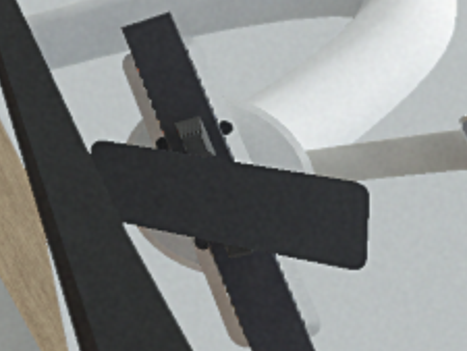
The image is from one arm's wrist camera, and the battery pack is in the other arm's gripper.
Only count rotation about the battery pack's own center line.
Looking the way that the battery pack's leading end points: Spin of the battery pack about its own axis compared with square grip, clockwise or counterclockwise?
Counterclockwise
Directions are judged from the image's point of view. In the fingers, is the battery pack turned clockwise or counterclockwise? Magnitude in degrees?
Clockwise, 26 degrees
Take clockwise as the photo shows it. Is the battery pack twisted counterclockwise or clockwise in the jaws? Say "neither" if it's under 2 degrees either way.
Clockwise
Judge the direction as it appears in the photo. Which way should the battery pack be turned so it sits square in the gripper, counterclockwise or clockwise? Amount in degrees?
Counterclockwise, 26 degrees
